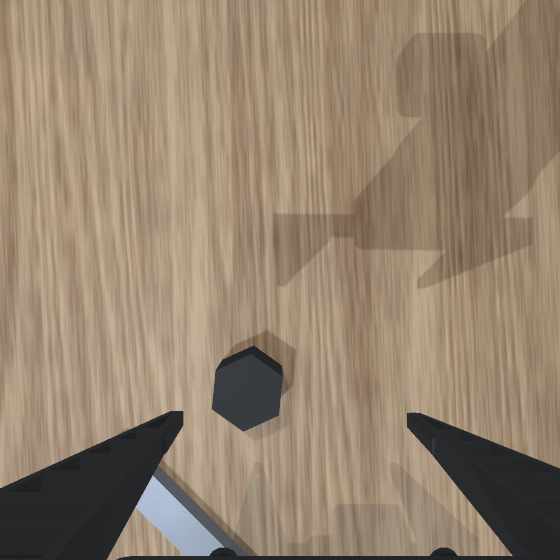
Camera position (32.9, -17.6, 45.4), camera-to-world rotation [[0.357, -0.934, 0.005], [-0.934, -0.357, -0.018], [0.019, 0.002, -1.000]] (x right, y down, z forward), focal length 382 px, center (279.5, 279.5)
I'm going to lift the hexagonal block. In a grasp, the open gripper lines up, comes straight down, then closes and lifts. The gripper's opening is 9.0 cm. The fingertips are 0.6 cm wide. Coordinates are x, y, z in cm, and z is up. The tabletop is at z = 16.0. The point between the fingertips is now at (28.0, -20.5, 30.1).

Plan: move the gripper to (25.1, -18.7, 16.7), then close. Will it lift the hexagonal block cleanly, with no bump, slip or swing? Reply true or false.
true

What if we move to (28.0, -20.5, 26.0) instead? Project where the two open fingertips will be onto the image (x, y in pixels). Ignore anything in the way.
(202, 389) and (379, 390)

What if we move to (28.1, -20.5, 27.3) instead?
(197, 395) and (386, 396)
